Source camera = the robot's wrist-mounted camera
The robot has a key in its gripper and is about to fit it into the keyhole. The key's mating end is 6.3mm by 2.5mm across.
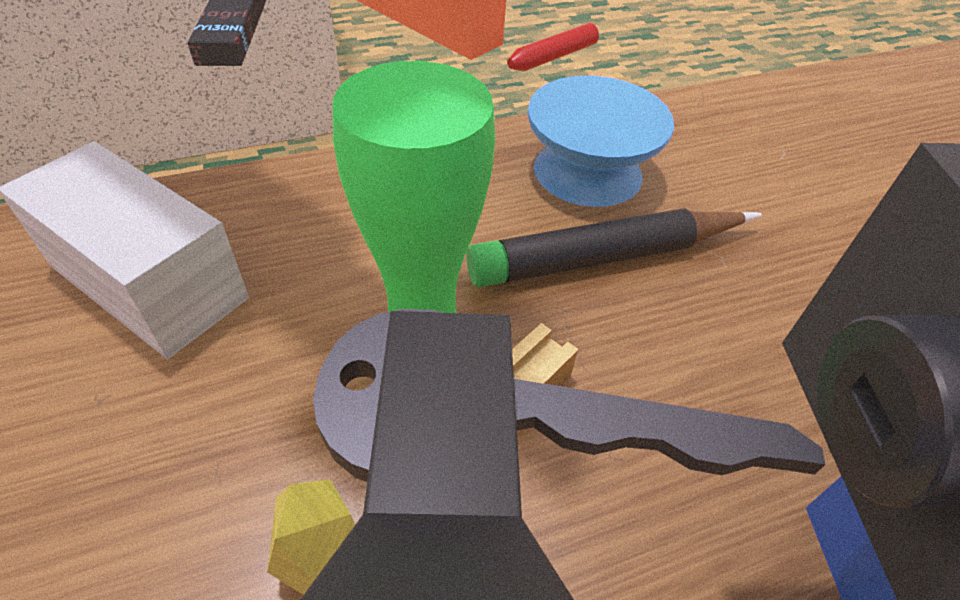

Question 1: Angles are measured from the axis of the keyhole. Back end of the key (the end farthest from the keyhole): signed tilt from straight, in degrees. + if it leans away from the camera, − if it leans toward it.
6°
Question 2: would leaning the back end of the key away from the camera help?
no
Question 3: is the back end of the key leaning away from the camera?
yes
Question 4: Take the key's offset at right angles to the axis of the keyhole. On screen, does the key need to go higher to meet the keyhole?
Yes
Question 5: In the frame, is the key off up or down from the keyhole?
down
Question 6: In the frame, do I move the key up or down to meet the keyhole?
up
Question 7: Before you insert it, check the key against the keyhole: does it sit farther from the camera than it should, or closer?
Farther
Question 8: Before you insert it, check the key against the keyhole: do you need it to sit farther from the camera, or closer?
Closer
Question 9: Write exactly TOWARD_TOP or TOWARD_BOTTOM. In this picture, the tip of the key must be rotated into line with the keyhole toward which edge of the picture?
TOWARD_TOP
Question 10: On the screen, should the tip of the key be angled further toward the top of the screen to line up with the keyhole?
Yes
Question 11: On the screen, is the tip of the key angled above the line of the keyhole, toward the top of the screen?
No
